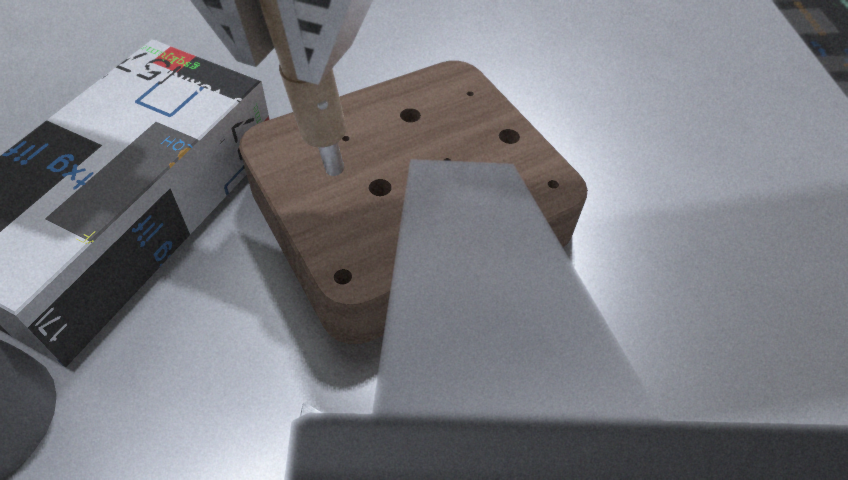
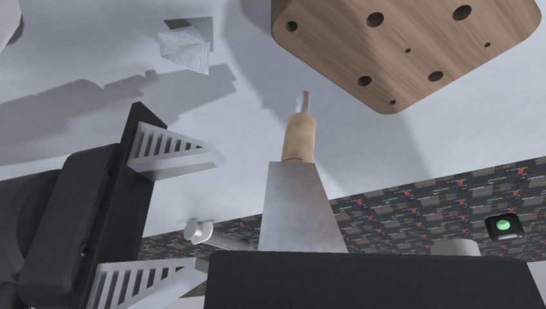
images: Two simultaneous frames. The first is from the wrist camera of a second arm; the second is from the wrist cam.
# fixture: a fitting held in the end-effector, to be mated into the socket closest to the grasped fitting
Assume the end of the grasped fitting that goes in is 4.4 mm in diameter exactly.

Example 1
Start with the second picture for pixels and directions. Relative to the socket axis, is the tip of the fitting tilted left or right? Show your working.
Tip at (303, 94)
20 mm back along its center line: (299, 138)
If it were straight, that would be at (306, 141)
The difference has a component of 7.2 px left
At about 3.17 px/mm, that's 7.2 / 3.17 = 2.3 mm
Its rear end leans asin(2.3 / 20) = 7° that way, so its tip points right
So: right
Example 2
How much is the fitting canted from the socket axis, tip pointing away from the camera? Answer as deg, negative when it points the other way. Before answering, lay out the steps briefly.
If it were straight, the fitting would be seen about 47° from end-on
It's seen about 43° from end-on
Its rear end leans 47 - 43 = 4° toward the camera, so its tip points away from the camera
So: 4
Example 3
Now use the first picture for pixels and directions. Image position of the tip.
(334, 168)
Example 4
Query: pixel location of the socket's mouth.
(342, 276)
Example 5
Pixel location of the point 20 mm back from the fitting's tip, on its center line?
(316, 106)
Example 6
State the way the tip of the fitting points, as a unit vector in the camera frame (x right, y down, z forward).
[0.06, 0.52, 0.85]
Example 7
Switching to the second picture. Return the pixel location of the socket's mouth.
(291, 26)
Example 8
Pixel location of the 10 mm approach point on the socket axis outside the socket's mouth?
(292, 42)
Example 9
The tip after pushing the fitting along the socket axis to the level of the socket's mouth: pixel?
(300, 24)
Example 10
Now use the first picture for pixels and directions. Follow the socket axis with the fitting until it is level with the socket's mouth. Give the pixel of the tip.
(345, 266)
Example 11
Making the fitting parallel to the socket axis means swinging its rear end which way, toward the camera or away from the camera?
away
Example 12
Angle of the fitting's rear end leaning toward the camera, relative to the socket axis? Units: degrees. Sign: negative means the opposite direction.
4
